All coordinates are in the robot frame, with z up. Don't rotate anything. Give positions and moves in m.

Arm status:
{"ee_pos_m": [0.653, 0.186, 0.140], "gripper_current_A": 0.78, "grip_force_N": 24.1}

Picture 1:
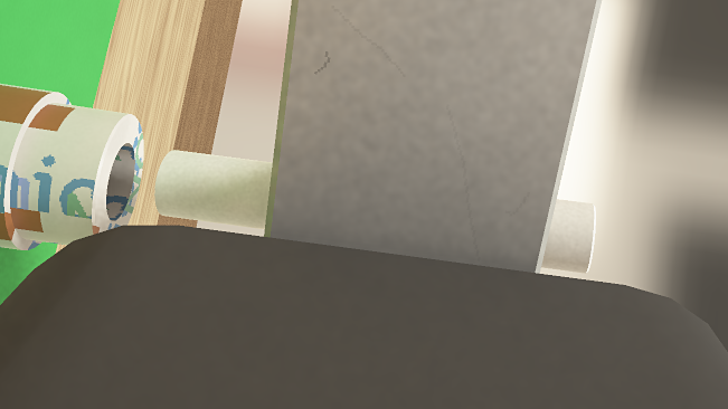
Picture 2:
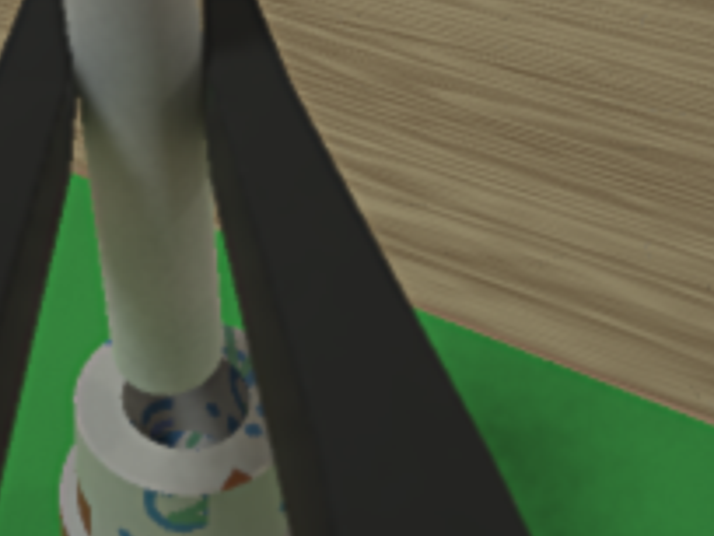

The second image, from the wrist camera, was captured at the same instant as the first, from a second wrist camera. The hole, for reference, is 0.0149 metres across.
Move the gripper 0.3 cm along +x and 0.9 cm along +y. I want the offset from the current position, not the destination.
[0.003, 0.009, 0.000]

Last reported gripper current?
0.78 A

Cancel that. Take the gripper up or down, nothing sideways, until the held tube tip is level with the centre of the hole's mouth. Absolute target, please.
[0.653, 0.186, 0.130]
